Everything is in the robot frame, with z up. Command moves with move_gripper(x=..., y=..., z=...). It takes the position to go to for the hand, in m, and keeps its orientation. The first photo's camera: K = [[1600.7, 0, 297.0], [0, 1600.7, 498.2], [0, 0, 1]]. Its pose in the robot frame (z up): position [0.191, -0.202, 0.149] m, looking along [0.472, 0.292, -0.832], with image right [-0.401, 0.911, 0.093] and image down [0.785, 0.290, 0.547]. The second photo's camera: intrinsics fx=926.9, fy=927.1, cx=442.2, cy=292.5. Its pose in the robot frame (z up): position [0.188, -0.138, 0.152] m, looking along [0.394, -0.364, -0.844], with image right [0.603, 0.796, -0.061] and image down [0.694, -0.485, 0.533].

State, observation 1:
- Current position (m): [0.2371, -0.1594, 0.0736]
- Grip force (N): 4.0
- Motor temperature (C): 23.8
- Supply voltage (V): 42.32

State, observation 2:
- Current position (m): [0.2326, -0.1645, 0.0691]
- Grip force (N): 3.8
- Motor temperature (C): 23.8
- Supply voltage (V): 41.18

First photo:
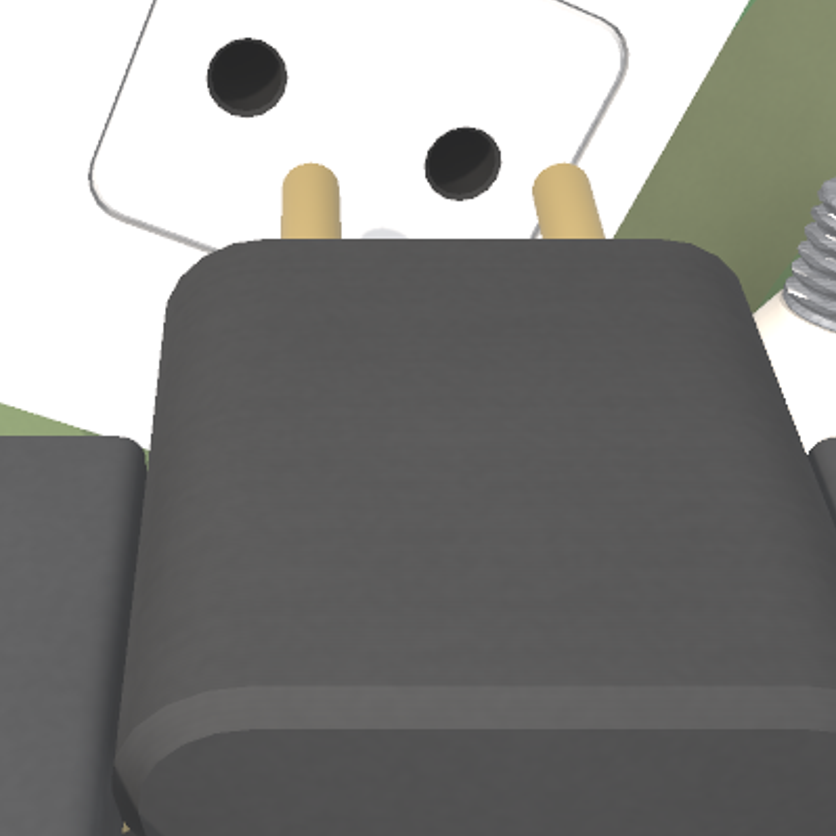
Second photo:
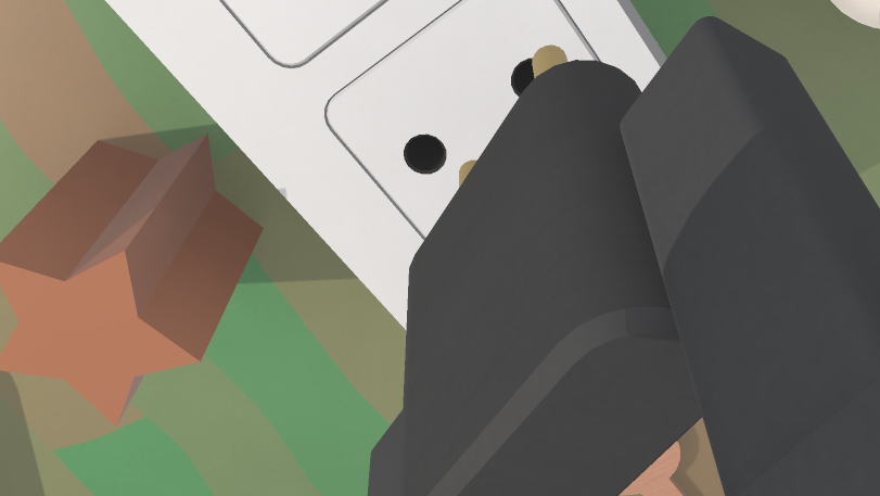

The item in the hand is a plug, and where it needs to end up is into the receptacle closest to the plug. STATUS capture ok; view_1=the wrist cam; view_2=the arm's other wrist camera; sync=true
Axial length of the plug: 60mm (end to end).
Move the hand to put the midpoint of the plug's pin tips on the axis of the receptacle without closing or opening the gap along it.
move_gripper(x=0.2326, y=-0.1700, z=0.0691)
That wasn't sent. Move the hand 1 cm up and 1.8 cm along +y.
move_gripper(x=0.2326, y=-0.1465, z=0.0791)
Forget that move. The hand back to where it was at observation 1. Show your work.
Now at [0.2326, -0.1645, 0.0691]
Move by [0.0045, 0.0051, 0.0045]
x: 0.2326 + 0.0045 = 0.2371
y: -0.1645 + 0.0051 = -0.1594
z: 0.0691 + 0.0045 = 0.0736
=> move_gripper(x=0.2371, y=-0.1594, z=0.0736)
